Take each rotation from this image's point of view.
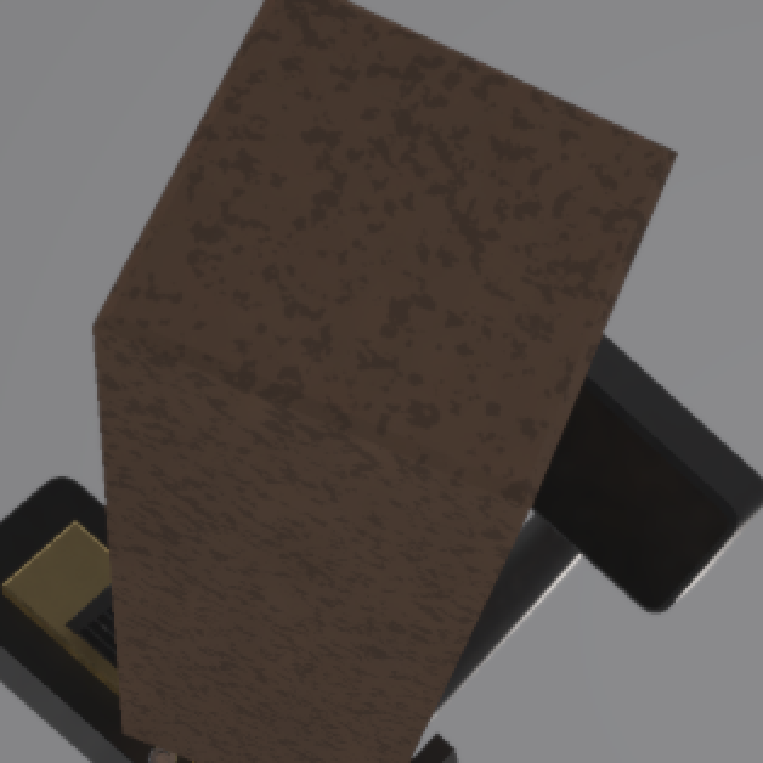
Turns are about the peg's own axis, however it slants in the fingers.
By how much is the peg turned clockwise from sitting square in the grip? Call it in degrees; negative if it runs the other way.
-21
